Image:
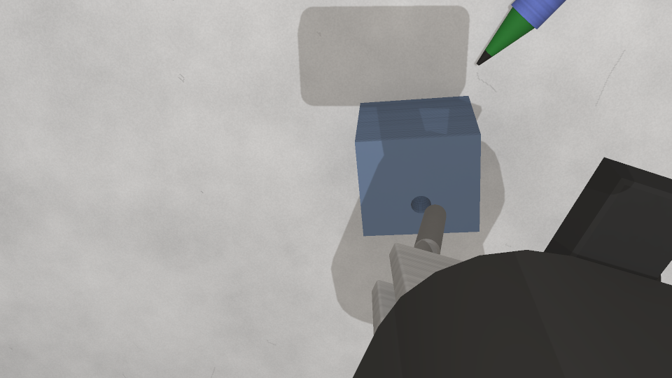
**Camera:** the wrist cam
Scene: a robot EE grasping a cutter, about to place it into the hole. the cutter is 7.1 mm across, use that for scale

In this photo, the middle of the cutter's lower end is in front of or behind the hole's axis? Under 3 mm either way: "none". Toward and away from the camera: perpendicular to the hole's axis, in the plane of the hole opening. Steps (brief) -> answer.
Leading end at (435, 214), hole at (421, 204)
Gap along the axis ≈ 27.2 mm
Pushed straight in, it lands at (430, 176)
Its miss has a component of 27.3 px toward the viewer
Scale that way ≈ 2.38 px/mm
Offset = 27.3 / 2.38 = 11.5 mm
=> in front

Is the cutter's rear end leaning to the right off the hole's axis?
no

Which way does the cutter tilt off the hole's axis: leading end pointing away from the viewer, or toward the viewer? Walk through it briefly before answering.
If it were straight, the cutter would be seen about 31° from end-on
It's seen about 16° from end-on
Its rear end leans 31 - 16 = 15° toward the viewer, so its leading end points away from the viewer
=> away
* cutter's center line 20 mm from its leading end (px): (431, 232)
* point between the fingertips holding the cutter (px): (421, 278)
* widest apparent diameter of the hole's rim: 20 px
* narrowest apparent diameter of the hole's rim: 17 px
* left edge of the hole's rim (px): (411, 205)
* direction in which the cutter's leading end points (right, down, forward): [0.23, -0.23, 0.95]
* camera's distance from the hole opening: 22.7 cm
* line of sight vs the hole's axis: 30°
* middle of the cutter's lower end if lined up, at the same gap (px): (424, 245)
